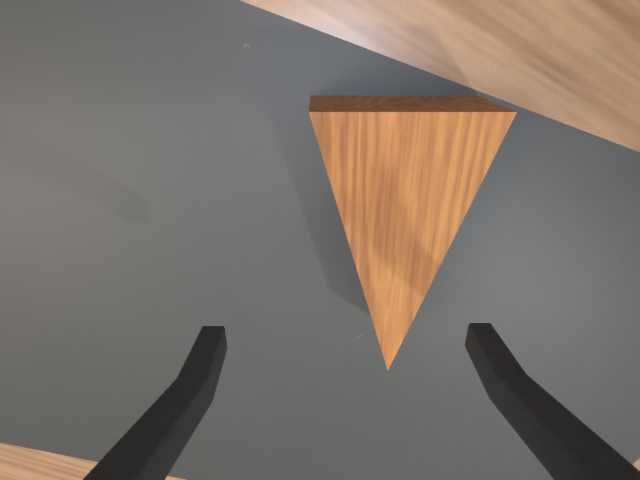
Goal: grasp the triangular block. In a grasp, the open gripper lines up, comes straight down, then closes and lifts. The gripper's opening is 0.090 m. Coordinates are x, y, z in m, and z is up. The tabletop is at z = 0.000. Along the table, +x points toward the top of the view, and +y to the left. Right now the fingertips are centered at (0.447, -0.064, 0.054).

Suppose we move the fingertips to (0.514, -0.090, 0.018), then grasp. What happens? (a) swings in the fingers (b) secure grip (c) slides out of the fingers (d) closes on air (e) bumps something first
b

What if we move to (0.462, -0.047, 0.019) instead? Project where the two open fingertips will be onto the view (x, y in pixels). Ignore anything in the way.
(199, 258) and (407, 256)

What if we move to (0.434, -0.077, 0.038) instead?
(267, 336) and (480, 334)

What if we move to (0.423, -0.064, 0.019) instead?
(245, 328) and (434, 326)

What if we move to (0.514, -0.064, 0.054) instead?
(203, 162) and (501, 159)
